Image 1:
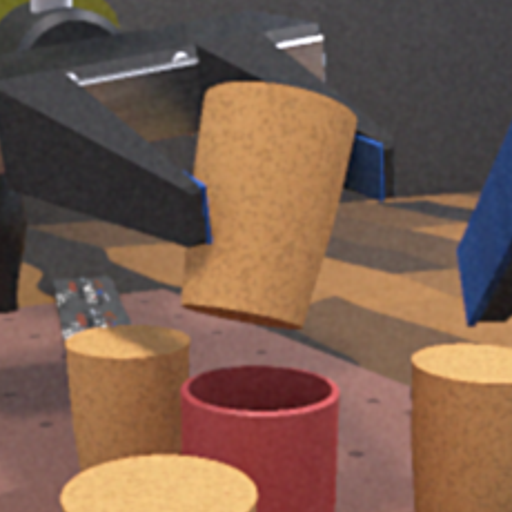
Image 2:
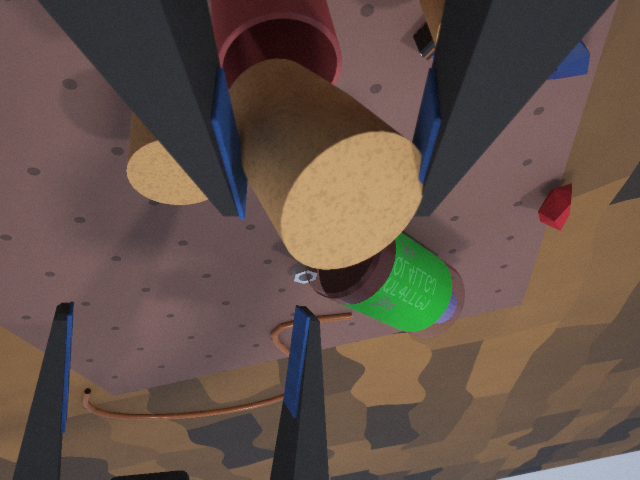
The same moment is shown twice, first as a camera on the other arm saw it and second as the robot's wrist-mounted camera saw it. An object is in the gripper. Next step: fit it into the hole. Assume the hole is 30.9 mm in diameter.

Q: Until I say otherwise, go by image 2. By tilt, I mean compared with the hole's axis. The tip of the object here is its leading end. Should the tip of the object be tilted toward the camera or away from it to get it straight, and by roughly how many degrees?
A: Toward the camera, 13°
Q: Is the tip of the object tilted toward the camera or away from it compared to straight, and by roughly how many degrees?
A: Away from the camera, 13°
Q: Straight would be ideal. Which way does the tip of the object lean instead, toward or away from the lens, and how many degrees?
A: Away from the lens, 13°
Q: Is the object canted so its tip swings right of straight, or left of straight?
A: Left
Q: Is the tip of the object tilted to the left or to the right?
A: The tip is tilted to the left.
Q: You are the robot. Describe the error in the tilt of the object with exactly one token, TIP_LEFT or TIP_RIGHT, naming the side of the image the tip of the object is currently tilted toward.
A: TIP_LEFT
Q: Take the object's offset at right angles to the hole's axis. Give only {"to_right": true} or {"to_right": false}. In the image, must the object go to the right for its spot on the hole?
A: {"to_right": true}
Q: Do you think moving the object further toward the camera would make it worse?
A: Yes
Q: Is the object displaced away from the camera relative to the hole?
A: No
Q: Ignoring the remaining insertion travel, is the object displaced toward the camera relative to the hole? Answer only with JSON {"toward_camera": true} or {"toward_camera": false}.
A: {"toward_camera": true}
